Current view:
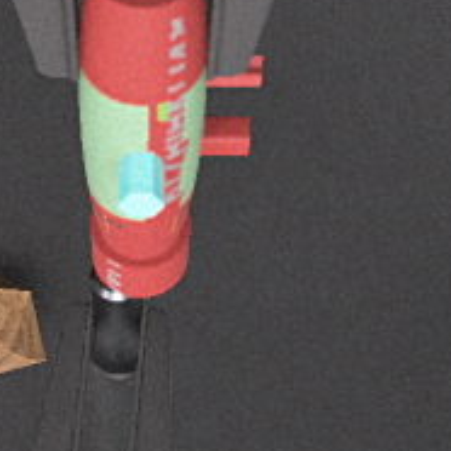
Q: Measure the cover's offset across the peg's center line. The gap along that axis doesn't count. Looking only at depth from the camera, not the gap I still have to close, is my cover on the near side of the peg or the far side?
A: It's on the near side.
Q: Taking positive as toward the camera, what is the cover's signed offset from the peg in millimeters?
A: +5.6 mm
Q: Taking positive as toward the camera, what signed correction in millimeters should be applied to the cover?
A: -5.6 mm
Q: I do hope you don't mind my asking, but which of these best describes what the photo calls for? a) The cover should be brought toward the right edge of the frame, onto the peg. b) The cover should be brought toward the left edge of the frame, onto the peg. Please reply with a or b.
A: b
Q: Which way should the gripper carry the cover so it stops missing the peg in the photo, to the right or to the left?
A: It should carry it to the left.
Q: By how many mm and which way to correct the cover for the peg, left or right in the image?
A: 3.4 mm left
